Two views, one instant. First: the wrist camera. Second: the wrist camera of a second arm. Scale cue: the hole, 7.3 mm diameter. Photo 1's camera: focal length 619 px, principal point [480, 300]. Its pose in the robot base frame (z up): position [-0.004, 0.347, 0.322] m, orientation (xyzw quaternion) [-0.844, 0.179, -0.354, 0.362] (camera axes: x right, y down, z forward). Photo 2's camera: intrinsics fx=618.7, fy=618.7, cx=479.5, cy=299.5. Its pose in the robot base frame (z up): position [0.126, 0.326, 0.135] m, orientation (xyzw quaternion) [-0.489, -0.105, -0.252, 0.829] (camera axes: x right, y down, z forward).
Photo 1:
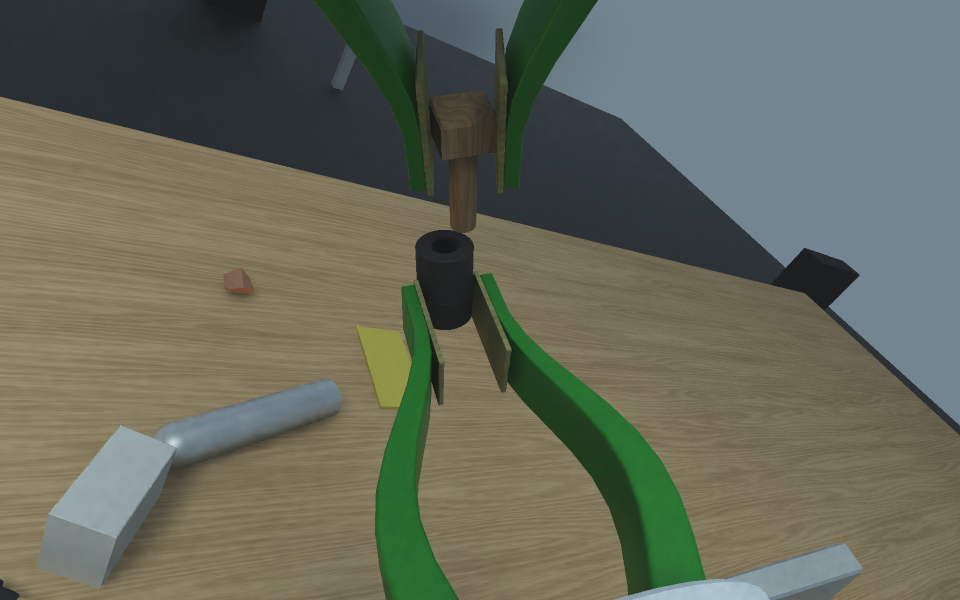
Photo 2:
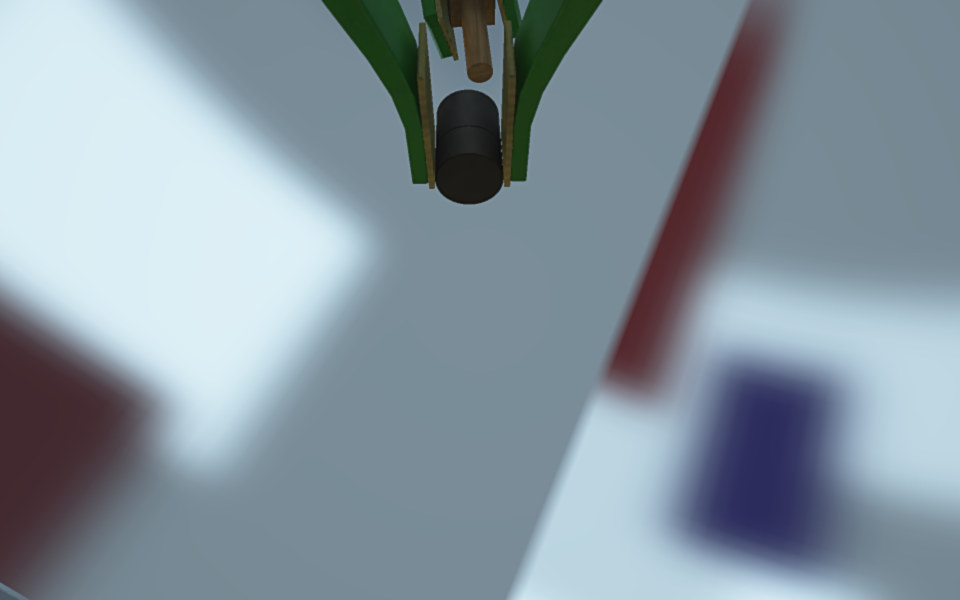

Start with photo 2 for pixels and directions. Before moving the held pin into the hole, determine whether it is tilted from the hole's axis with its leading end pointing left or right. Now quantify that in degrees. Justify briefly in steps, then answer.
Leading end at [480, 72]
20 mm back along its center line: [473, 19]
If it were straight, that would be at [478, 30]
The difference has a component of 4.1 px left
At about 3.69 px/mm, that's 4.1 / 3.69 = 1.1 mm
Its tail end leans asin(1.1 / 20) = 3° that way, so its leading end points right
Final answer: Right, 3°
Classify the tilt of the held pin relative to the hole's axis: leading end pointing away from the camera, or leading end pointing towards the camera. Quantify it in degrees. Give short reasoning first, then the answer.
Leading end at [480, 72]
20 mm back along its center line: [473, 19]
If it were straight, that would be at [478, 30]
The difference has a component of 11.9 px towards the camera
At about 3.52 px/mm, that's 11.9 / 3.52 = 3.4 mm
Its tail end leans asin(3.4 / 20) = 10° that way, so its leading end points away from the camera
Final answer: Away, 10°
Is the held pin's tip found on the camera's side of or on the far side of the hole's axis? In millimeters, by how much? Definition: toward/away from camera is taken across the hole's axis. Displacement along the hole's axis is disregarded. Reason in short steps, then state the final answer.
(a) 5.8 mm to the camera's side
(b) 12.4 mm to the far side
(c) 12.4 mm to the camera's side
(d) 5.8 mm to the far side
Photo 2: leading end at [480, 72], hole at [467, 115]
Photo 1: leading end at [463, 224], hole at [444, 244]
Let g be the gap along the axis, d the offset away from photo 2's camera, and s the offset to the right in photo 2
s ≈ 3.6 mm
In photo 2 it looks 10.4 mm out along the axis: 0.6 g - 0.8 d + 0.01 s = 10.4
In photo 1 it looks 5.2 mm out along the axis: 0.83 g + 0.54 d + 0.12 s = 5.2
Solving: g = 9.5 mm, d = -5.8 mm
Final answer: a
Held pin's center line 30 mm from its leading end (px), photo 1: [463, 120]
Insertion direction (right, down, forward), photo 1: [-0.03, 0.78, 0.62]
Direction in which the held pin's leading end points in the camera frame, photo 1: [-0.02, 0.66, 0.75]
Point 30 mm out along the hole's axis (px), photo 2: [465, 49]
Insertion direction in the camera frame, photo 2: [0.03, 0.80, -0.60]
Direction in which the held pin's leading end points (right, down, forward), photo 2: [0.09, 0.89, -0.45]
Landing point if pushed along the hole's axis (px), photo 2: [481, 95]
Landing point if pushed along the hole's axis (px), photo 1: [462, 254]
